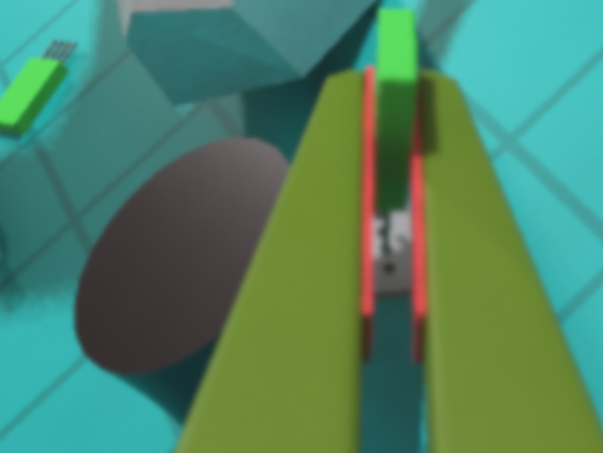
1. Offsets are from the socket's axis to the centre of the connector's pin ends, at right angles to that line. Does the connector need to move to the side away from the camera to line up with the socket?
Yes
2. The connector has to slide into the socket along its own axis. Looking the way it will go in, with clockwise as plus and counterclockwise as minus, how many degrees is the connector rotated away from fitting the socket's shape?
+8°
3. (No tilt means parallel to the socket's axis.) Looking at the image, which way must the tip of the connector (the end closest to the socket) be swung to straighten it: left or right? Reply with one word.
right
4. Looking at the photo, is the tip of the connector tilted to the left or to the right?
To the left.
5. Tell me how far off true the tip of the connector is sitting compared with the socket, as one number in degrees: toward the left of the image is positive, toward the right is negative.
2°
